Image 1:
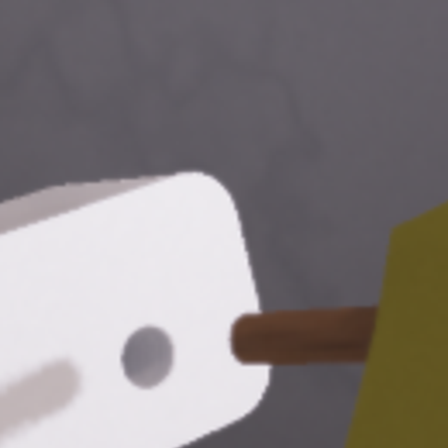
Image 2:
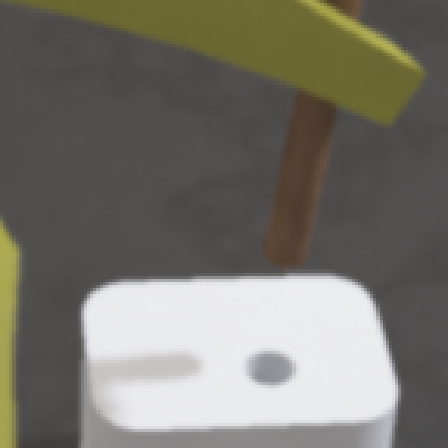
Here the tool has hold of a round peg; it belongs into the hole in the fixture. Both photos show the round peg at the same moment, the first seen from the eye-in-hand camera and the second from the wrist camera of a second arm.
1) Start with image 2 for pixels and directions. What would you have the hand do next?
Swing the round peg's rear end 5° left, pivoting on its tip. Move the round peg 1.8 mm towards the camera. Then slide it straight in.

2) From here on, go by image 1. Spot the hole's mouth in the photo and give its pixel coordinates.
(148, 357)

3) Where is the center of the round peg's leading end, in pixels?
(243, 339)

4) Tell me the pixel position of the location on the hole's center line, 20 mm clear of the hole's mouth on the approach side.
(275, 360)

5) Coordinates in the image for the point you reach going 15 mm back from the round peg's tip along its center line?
(359, 334)

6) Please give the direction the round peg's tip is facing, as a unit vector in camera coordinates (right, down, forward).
[-0.76, 0.16, 0.63]

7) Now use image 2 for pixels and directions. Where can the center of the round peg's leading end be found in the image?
(283, 258)

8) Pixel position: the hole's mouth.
(269, 367)

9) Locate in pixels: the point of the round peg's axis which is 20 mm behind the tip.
(314, 112)

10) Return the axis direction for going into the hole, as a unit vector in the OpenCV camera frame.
[-0.02, 0.82, 0.57]

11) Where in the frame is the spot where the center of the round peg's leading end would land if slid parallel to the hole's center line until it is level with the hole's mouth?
(274, 357)

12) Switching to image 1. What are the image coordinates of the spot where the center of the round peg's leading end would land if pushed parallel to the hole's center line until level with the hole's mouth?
(151, 338)
